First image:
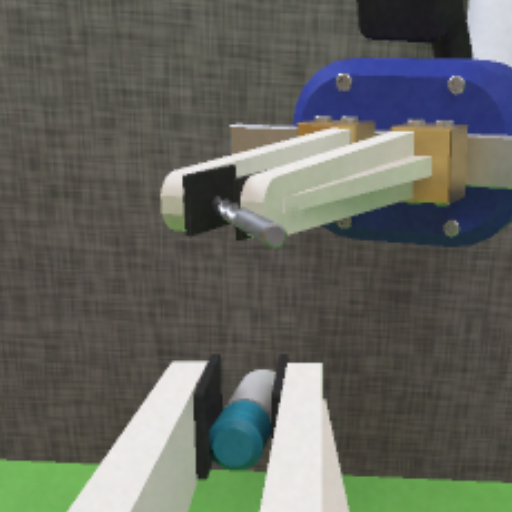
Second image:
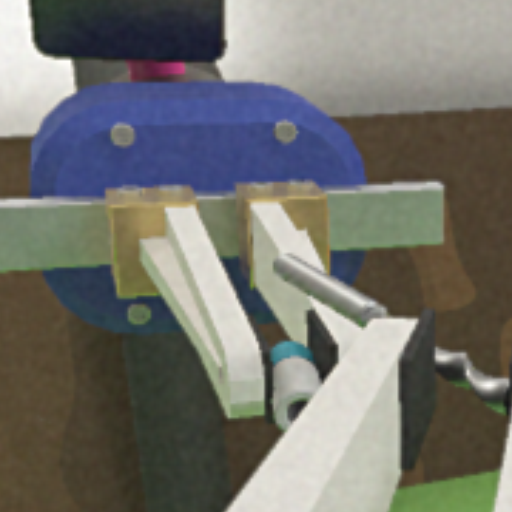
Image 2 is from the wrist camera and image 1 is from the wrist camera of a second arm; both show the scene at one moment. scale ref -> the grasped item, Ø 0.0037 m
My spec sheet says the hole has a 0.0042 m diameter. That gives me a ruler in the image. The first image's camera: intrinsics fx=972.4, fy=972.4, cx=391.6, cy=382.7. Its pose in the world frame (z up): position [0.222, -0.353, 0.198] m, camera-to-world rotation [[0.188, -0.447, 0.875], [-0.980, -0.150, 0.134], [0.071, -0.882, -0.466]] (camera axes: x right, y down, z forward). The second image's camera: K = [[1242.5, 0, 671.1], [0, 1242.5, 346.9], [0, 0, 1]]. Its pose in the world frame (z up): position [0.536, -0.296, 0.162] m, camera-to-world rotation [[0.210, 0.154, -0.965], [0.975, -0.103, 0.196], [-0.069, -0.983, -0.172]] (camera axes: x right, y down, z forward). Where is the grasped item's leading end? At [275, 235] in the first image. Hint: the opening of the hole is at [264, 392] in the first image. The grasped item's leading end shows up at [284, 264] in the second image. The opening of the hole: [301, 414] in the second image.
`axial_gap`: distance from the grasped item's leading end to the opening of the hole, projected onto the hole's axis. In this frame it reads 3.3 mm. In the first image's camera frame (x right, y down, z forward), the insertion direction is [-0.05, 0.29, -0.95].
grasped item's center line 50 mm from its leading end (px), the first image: [222, 207]
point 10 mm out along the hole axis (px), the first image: [274, 373]
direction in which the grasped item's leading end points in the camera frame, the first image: [0.32, 0.25, -0.91]
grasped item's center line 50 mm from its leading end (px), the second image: [482, 382]
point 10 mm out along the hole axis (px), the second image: [307, 439]
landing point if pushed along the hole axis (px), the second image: [282, 258]
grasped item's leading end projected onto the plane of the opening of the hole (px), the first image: [271, 239]

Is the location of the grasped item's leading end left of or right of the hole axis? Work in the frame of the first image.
right

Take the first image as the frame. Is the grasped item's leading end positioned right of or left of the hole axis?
right

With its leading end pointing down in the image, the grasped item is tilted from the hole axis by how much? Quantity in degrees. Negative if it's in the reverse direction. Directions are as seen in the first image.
-2

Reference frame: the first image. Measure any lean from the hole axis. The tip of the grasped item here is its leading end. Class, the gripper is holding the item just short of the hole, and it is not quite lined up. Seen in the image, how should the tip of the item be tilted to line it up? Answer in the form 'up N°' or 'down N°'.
down 2°

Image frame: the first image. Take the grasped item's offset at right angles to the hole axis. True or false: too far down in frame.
False

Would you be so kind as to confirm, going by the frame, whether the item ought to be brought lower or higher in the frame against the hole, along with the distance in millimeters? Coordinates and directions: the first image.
Lower, 23.7 mm

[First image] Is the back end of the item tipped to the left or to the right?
left

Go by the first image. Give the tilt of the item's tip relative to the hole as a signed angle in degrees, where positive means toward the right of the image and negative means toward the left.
+21°

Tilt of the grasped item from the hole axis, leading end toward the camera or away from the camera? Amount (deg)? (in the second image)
toward, 6°

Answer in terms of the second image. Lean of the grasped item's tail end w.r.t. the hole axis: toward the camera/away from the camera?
away
